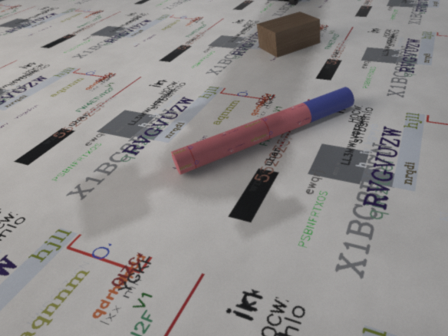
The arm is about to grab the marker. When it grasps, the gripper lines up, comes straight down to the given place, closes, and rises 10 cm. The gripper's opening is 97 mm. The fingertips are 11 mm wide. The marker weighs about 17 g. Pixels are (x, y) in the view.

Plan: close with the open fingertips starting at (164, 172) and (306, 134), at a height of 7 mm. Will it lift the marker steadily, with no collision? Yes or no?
No
